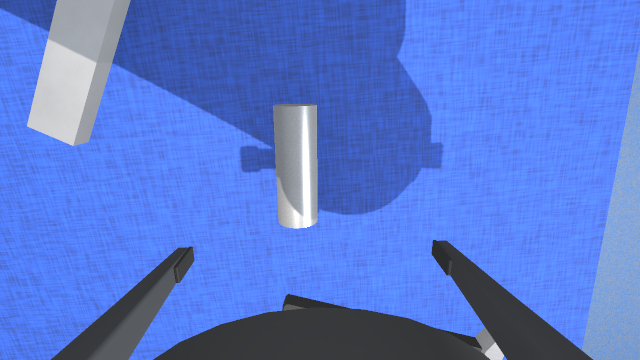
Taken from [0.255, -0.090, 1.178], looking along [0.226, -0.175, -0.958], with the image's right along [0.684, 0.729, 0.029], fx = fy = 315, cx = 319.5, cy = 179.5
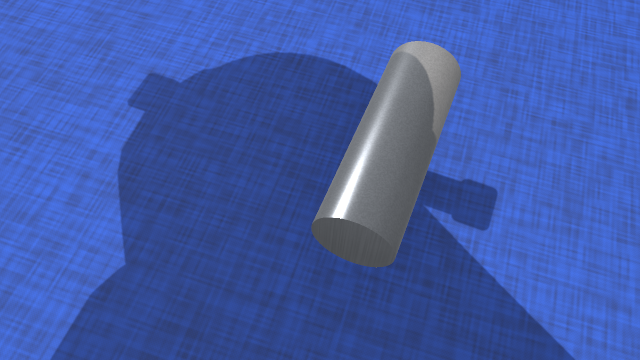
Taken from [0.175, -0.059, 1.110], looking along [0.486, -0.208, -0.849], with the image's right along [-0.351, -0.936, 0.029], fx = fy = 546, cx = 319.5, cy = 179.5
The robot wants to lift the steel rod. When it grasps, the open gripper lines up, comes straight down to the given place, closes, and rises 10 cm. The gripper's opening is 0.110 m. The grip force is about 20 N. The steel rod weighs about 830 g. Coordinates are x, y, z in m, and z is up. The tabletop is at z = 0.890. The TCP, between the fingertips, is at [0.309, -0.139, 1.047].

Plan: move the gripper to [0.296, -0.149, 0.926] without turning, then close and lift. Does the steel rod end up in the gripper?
No.
